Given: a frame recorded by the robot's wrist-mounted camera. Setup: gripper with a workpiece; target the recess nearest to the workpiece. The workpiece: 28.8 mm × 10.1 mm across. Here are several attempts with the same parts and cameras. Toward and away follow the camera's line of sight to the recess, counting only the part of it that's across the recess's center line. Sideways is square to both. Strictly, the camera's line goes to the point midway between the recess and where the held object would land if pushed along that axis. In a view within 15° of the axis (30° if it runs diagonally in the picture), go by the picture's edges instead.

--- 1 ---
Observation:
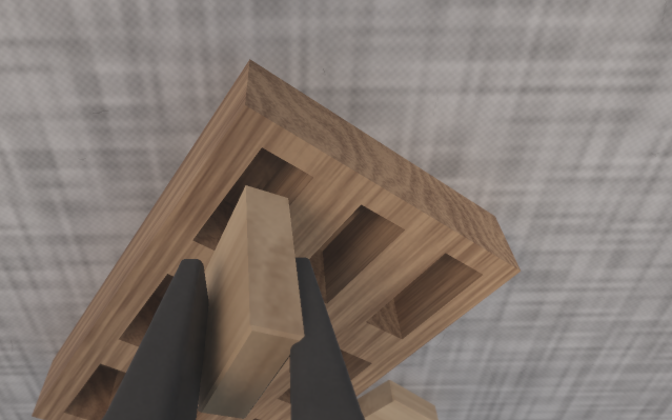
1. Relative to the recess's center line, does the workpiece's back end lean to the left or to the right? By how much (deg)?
4 degrees right
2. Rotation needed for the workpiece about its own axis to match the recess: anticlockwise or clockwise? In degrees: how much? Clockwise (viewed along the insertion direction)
11 degrees clockwise
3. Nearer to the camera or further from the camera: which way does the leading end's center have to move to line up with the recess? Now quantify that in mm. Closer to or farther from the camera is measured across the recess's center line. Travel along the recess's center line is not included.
2.0 mm nearer
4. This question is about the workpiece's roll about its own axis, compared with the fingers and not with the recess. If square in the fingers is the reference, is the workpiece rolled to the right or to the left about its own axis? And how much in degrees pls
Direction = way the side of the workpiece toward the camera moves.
24 degrees right
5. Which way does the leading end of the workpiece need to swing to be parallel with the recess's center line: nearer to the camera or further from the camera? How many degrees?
2 degrees further
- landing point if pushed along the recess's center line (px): [245, 216]
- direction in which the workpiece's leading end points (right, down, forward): [-0.08, -0.68, 0.73]

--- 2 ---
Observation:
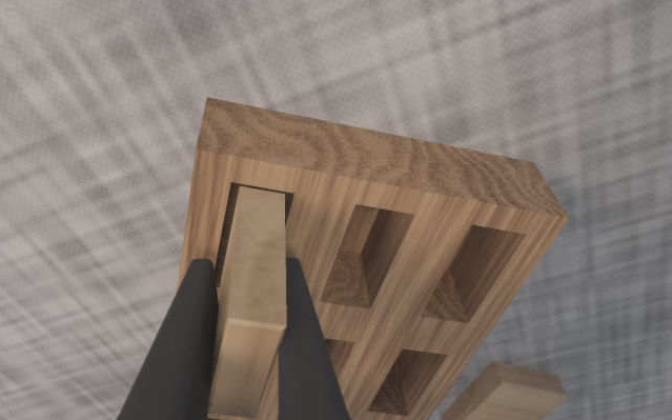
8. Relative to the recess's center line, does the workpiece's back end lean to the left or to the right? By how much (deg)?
0 degrees
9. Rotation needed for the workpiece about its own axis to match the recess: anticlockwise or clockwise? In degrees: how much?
0 degrees
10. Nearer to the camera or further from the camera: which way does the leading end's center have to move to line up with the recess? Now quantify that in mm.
2.1 mm further
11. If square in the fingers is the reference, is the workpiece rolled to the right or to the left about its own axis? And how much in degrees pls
13 degrees right
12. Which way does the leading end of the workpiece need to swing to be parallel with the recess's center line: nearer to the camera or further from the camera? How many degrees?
0 degrees
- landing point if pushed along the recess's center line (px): [251, 236]
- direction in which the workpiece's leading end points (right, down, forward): [-0.02, -0.65, 0.76]

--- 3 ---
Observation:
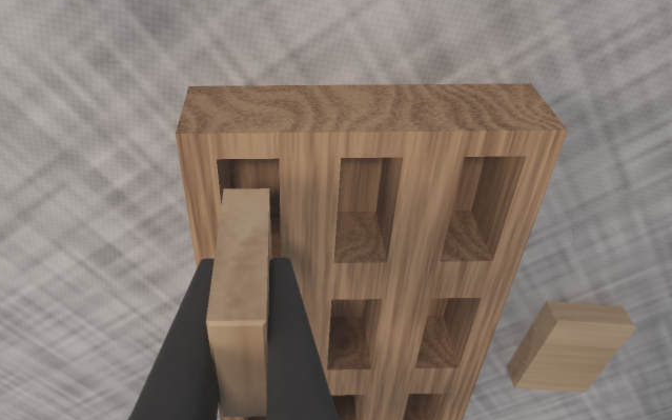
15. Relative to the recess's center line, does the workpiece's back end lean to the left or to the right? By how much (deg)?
0 degrees
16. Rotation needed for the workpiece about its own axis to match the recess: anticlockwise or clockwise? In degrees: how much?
0 degrees
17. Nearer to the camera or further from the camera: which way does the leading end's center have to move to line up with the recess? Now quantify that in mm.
0.0 mm
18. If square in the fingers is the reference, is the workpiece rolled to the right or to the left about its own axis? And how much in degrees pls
0 degrees
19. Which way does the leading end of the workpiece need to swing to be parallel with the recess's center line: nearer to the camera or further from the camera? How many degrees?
0 degrees
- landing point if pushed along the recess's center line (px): [251, 215]
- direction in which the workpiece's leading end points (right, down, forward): [-0.02, -0.65, 0.76]

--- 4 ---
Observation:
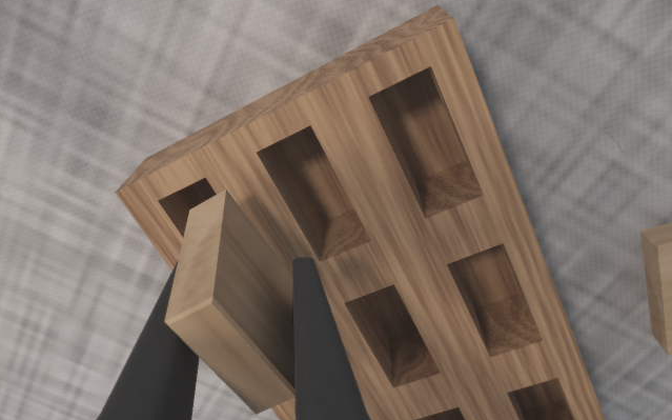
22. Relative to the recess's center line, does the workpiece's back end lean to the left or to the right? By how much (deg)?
9 degrees right
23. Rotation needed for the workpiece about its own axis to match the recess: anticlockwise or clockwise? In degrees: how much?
3 degrees clockwise
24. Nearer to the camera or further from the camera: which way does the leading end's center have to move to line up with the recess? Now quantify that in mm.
7.3 mm further
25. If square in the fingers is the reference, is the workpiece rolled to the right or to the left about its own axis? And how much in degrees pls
31 degrees left
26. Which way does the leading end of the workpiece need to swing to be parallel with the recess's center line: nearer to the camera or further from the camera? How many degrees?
1 degree further
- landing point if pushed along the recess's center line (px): [248, 228]
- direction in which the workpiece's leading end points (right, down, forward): [-0.04, -0.55, 0.84]

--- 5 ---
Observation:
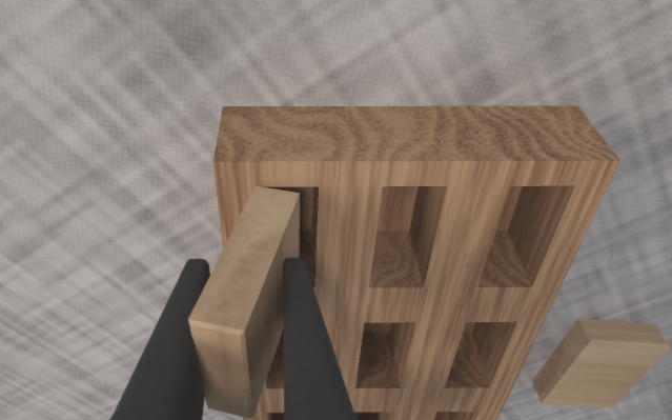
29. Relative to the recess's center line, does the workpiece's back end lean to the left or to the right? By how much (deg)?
15 degrees left
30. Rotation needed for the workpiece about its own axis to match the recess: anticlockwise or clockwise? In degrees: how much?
0 degrees
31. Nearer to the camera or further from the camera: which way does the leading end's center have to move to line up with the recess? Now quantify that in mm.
3.3 mm further
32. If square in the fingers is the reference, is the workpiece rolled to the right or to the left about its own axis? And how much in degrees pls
0 degrees
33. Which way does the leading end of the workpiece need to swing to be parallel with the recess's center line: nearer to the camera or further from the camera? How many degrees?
1 degree further
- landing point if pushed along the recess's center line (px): [279, 231]
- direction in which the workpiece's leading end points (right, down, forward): [0.25, -0.67, 0.70]
